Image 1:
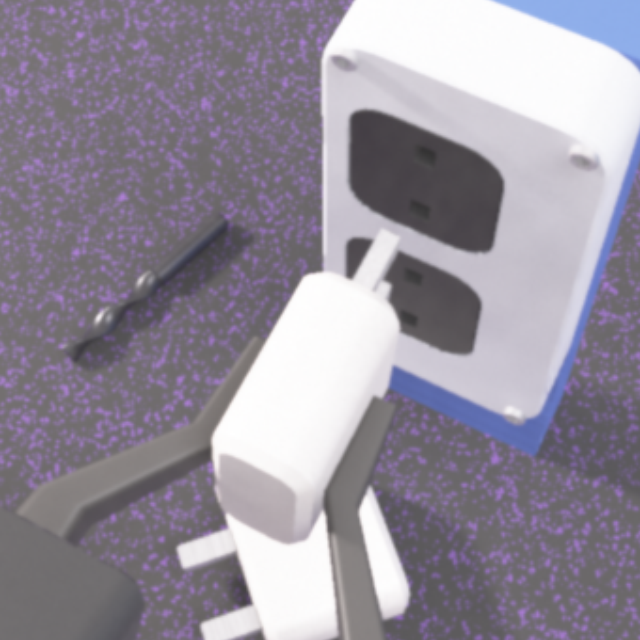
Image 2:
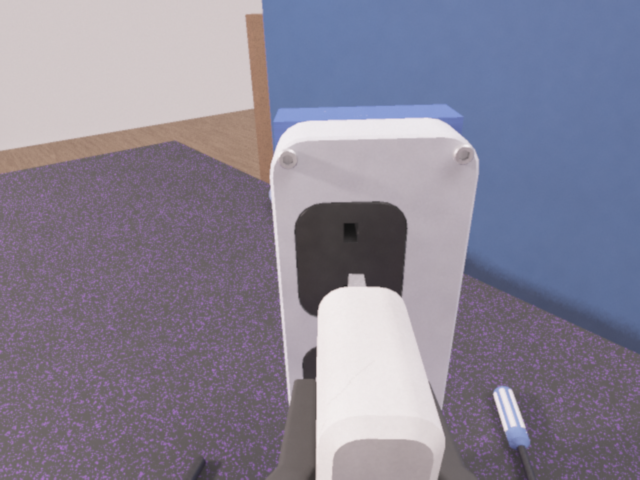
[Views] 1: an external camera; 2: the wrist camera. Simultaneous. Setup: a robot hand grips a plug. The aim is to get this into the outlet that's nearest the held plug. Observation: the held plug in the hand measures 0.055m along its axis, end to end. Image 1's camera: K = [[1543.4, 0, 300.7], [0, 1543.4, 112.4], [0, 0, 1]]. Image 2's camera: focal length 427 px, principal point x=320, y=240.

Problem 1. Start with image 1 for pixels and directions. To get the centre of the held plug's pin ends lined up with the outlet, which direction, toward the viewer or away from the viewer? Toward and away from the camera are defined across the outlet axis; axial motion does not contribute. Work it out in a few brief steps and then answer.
Image 1: tip at x=386, y=263, outlet at x=422, y=184
Image 2: tip at x=353, y=315, outlet at x=350, y=264
Let g be the gap along the axis, d the offset away from image 1's camera, and s the offset to the right in image 1
s ≈ 1.2 mm
In image 1 it looks 17.4 mm out along the axis: 0.88 g + 0.47 d = 17.4
In image 2 it looks 14.5 mm out along the axis: 0.52 g + 0.81 d + 0.26 s = 14.5
Solving: g = 15.9 mm, d = 7.3 mm
So: Toward
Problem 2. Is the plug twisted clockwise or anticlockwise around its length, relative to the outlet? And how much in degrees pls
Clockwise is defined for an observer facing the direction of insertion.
3° clockwise
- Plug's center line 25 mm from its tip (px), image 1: x=330, y=365
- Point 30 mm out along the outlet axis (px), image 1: x=356, y=304
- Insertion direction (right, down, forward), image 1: [0.46, -0.75, 0.47]
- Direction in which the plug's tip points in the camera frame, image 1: [0.46, -0.75, 0.48]
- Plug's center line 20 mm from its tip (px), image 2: x=358, y=365
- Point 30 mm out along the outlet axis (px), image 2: x=358, y=326
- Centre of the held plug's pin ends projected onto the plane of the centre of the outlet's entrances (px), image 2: x=349, y=284
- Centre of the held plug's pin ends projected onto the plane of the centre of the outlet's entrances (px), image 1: x=419, y=202
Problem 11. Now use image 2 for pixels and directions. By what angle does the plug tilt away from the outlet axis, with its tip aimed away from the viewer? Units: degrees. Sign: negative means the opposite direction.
0
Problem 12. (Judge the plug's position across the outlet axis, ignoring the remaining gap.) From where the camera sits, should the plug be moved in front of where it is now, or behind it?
in front
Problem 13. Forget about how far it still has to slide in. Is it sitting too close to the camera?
No
